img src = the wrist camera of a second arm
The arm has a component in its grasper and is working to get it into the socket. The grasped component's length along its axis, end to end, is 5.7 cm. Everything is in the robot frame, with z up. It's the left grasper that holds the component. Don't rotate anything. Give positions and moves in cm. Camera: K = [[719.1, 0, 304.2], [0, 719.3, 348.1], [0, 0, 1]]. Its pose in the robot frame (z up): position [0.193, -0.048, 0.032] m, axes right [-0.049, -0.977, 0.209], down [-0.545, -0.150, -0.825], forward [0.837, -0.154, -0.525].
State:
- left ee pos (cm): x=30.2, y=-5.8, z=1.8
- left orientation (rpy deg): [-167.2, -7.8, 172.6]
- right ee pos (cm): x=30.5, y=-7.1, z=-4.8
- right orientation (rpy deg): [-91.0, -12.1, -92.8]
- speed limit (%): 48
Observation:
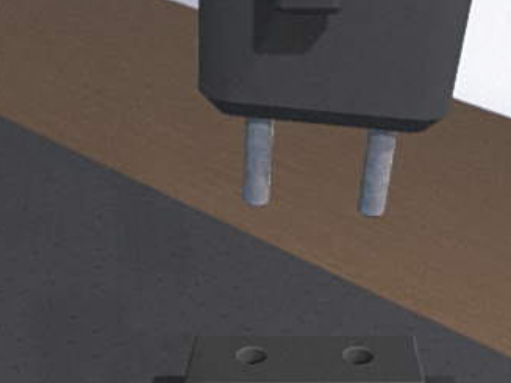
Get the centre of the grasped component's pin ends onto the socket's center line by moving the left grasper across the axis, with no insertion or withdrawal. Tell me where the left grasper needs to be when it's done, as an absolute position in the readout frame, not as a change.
x=29.7, y=-5.7, z=1.8
